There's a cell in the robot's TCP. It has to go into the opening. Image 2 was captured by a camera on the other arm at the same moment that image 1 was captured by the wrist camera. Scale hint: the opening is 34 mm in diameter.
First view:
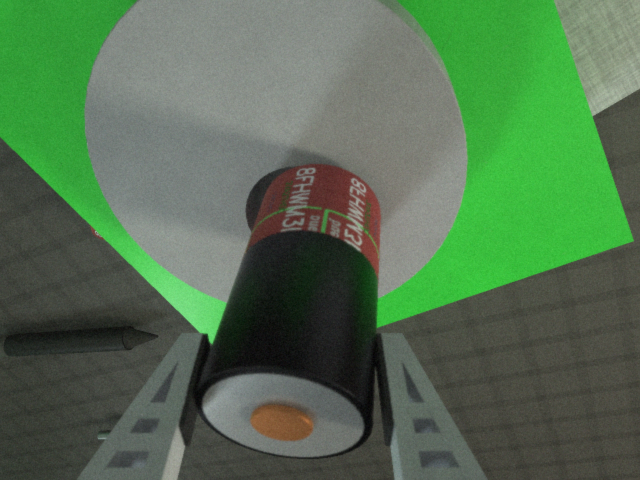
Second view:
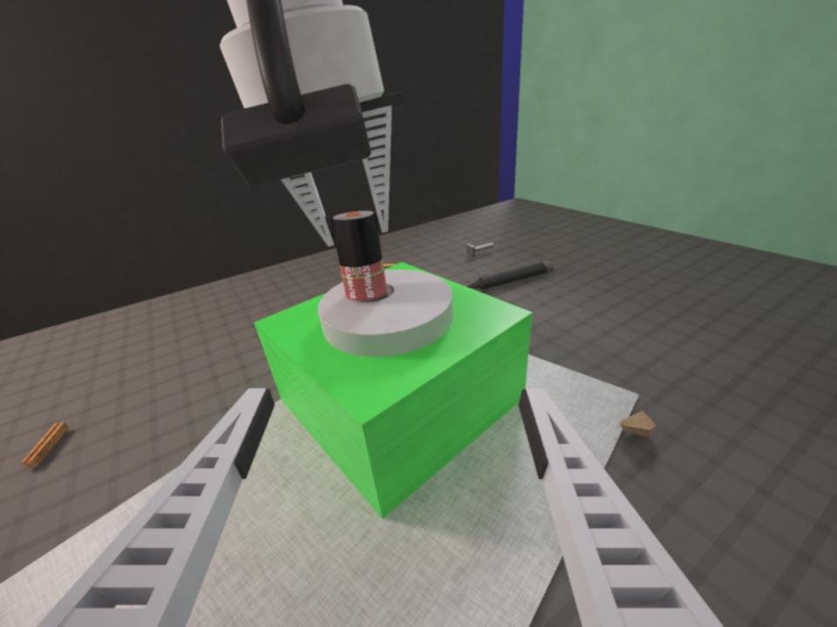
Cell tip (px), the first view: (321, 213)
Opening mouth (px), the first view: (303, 219)
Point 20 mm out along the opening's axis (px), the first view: (291, 262)
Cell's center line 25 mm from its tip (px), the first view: (309, 278)
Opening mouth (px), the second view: (373, 291)
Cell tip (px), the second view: (366, 292)
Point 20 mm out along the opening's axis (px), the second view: (369, 269)
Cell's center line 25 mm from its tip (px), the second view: (361, 262)
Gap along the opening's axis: 2 mm
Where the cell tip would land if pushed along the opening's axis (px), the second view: (366, 294)
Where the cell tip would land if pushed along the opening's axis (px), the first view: (322, 210)
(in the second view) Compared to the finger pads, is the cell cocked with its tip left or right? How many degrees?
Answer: 7° left
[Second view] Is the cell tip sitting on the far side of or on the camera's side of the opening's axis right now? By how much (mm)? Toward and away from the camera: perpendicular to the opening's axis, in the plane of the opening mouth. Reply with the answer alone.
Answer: 3 mm to the camera's side
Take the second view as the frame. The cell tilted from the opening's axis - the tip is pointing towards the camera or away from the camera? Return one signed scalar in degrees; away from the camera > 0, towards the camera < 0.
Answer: -6
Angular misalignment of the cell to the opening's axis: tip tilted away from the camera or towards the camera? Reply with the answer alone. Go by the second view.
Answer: Towards
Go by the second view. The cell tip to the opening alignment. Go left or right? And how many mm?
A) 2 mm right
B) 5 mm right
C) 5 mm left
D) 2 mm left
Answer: B
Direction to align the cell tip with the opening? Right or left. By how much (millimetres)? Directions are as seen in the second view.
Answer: 5 mm right
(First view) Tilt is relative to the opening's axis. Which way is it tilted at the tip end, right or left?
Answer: left
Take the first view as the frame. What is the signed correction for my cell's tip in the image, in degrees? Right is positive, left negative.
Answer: 2°
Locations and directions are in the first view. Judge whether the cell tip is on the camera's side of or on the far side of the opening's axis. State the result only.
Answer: Camera's side
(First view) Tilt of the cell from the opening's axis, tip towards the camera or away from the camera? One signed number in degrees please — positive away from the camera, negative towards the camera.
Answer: -5
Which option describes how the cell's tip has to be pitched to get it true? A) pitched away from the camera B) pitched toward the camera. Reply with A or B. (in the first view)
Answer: A
